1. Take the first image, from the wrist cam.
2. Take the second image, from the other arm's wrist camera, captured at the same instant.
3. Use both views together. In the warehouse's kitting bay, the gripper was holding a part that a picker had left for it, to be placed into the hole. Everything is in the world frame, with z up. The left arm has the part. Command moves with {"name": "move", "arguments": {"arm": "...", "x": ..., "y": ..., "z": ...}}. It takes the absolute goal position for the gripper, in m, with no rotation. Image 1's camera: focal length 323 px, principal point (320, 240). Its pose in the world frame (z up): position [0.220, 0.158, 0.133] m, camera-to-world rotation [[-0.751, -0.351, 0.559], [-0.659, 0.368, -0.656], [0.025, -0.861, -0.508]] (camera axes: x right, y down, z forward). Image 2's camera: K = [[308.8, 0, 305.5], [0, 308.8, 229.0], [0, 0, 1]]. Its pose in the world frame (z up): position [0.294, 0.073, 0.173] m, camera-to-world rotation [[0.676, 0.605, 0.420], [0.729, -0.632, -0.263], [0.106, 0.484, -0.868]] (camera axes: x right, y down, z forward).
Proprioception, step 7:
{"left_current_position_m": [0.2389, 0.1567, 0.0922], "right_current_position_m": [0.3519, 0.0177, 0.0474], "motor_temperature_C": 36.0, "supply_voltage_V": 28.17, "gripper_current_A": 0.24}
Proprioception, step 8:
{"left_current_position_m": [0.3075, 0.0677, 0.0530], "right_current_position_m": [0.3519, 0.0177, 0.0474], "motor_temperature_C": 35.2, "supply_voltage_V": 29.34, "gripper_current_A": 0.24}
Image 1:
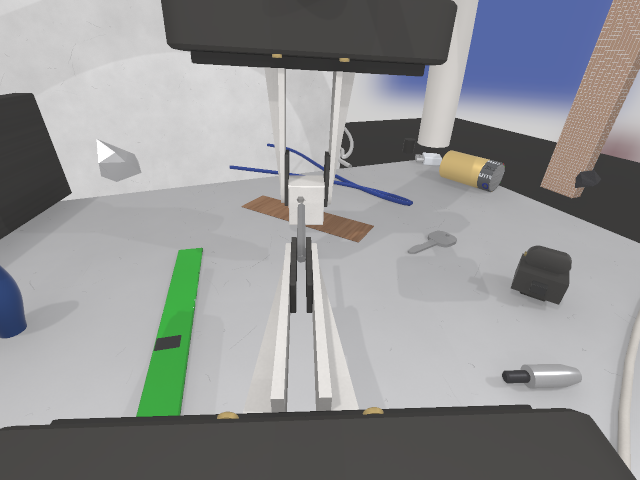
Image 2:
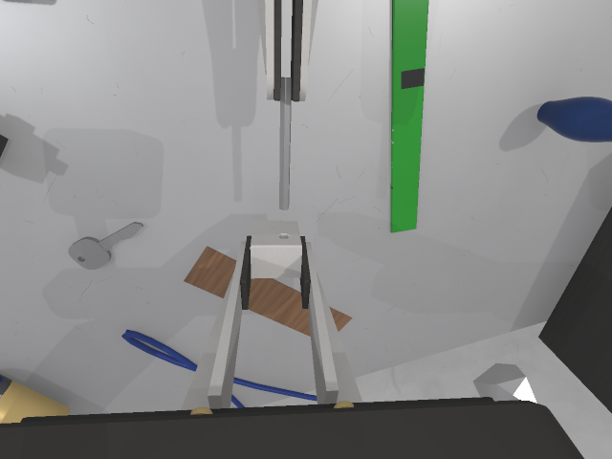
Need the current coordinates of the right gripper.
[0.3519, 0.0177, 0.0474]
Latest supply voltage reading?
29.34 V
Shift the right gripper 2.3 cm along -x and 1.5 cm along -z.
{"name": "move", "arguments": {"arm": "right", "x": 0.3289, "y": 0.0177, "z": 0.0324}}
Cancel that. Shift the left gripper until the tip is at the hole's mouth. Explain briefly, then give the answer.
Now at [0.3075, 0.0677, 0.0530]
Move by [0.0106, -0.0105, -0.0031]
x: 0.3075 + 0.0106 = 0.3181
y: 0.0677 - 0.0105 = 0.0572
z: 0.0530 - 0.0031 = 0.0499
=> {"name": "move", "arguments": {"arm": "left", "x": 0.3181, "y": 0.0572, "z": 0.0499}}
